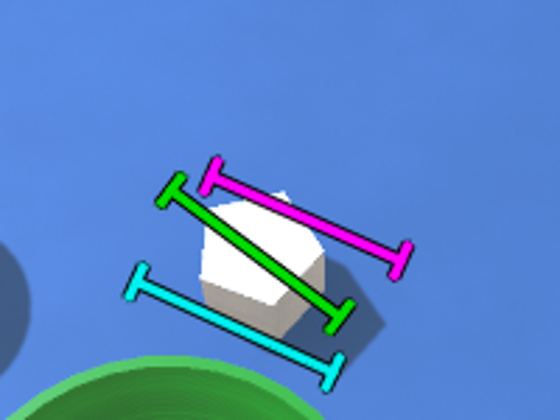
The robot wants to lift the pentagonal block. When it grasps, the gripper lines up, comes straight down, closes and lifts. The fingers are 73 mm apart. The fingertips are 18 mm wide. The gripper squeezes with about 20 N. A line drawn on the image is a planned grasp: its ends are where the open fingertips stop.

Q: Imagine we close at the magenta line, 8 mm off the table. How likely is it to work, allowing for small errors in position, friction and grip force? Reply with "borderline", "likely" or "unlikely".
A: unlikely
